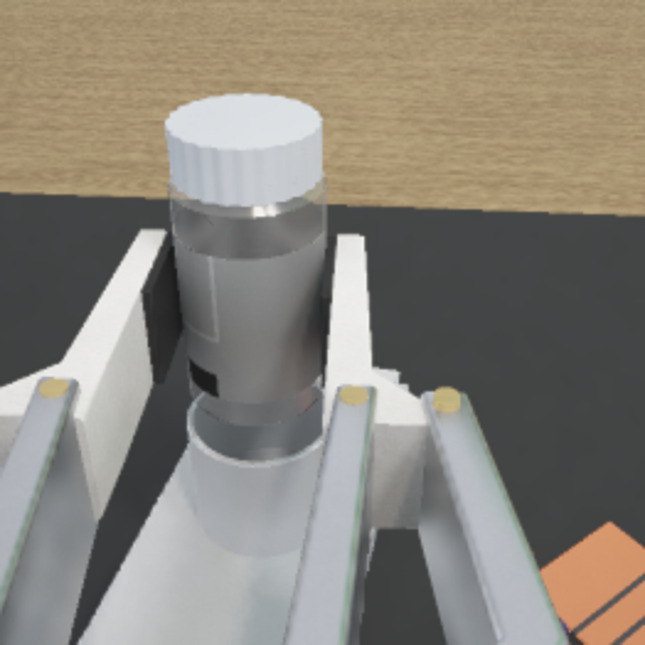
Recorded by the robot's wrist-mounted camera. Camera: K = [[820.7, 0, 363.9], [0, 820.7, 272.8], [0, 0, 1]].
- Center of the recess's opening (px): (262, 412)
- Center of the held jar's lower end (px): (259, 386)
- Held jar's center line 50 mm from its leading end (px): (249, 206)
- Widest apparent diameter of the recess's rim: 137 px
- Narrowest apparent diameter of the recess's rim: 90 px
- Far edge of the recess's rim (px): (259, 371)
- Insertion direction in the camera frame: [-0.02, 0.86, 0.52]
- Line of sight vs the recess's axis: 49°
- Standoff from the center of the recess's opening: 10 mm
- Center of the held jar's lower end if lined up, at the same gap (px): (260, 381)
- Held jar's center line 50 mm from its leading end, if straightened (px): (249, 206)
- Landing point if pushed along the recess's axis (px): (260, 418)
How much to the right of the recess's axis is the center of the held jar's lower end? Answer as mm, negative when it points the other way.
0
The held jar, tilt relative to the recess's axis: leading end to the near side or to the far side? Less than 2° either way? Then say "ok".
ok
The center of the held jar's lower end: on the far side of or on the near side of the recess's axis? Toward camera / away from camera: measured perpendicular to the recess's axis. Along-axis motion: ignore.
Near side
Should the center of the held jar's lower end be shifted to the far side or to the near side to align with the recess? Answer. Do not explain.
Far side
